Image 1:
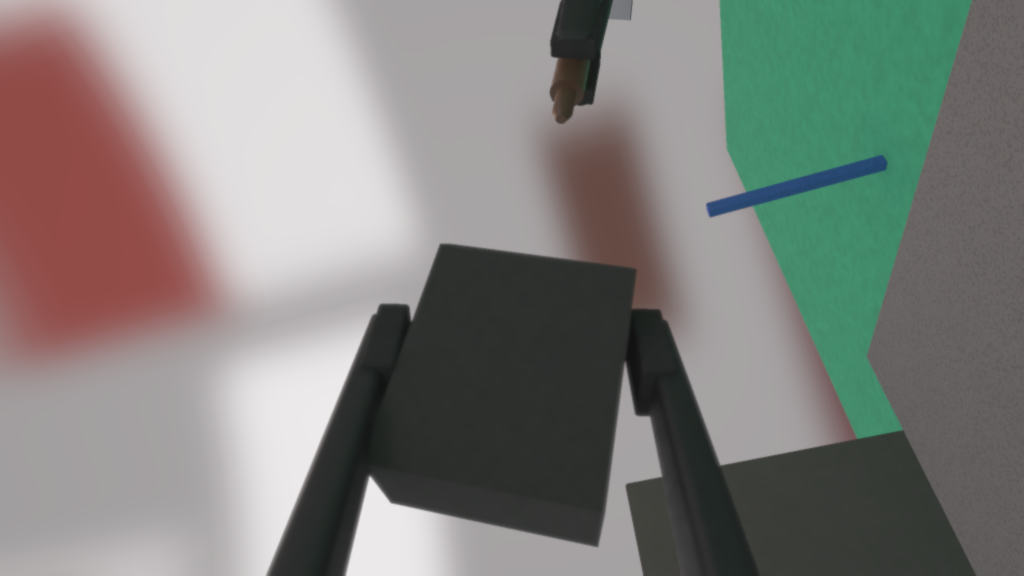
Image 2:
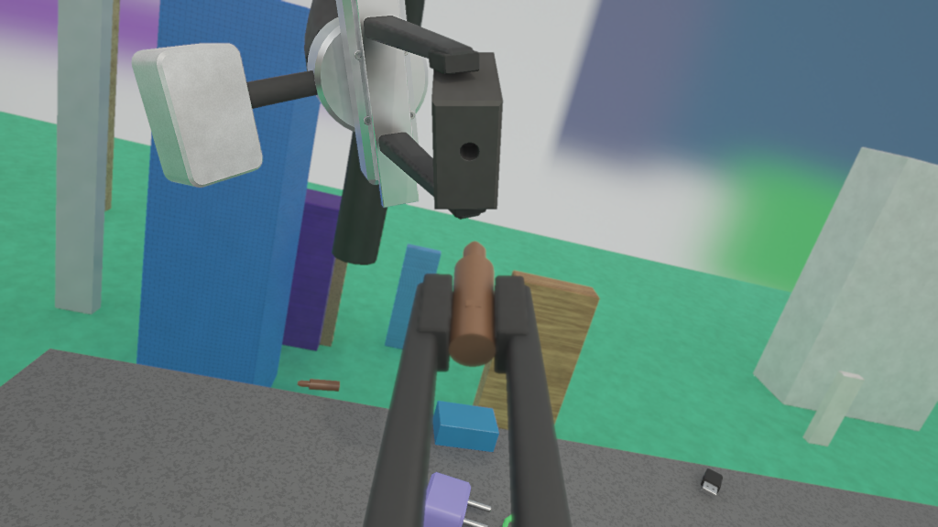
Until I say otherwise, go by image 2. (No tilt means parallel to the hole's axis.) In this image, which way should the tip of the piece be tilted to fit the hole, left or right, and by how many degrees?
Left, 3 degrees
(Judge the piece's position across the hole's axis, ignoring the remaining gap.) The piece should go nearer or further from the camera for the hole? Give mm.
Further, 1.4 mm.
